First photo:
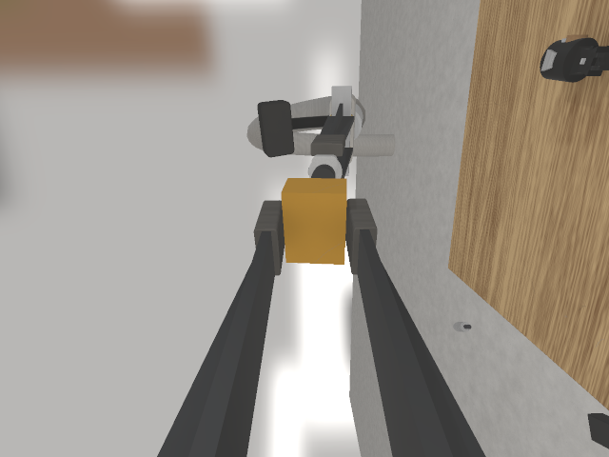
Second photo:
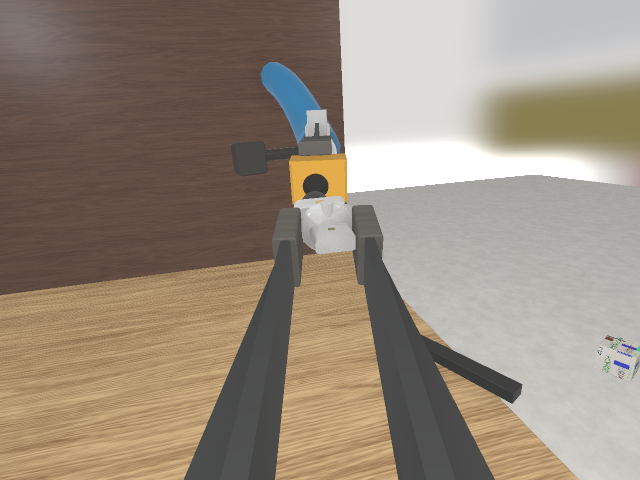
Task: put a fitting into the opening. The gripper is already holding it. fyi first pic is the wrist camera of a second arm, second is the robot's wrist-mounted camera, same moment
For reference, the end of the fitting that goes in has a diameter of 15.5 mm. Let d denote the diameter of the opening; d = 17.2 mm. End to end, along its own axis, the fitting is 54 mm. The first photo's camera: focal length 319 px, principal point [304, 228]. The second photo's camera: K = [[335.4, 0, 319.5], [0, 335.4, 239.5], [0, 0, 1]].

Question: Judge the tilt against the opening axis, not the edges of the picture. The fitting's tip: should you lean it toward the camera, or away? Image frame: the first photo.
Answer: away

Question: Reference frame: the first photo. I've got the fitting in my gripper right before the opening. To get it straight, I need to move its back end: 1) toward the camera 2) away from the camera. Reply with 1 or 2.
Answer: 1

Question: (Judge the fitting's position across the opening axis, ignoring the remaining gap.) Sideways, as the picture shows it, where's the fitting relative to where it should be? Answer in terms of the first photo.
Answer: Too far left

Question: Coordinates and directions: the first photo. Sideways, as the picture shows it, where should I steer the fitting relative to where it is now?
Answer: Further right
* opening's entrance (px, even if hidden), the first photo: [321, 207]
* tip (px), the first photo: [322, 179]
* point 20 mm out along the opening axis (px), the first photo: [324, 192]
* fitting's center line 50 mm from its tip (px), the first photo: [326, 169]
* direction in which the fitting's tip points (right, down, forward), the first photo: [-0.11, 0.31, -0.94]
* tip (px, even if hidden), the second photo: [314, 204]
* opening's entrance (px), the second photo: [315, 186]
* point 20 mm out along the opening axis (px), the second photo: [315, 195]
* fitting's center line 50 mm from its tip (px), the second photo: [334, 241]
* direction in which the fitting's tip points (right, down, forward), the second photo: [-0.18, -0.40, 0.90]
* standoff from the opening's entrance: 41.5 mm
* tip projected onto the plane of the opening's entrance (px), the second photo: [315, 183]
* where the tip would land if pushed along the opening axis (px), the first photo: [317, 207]
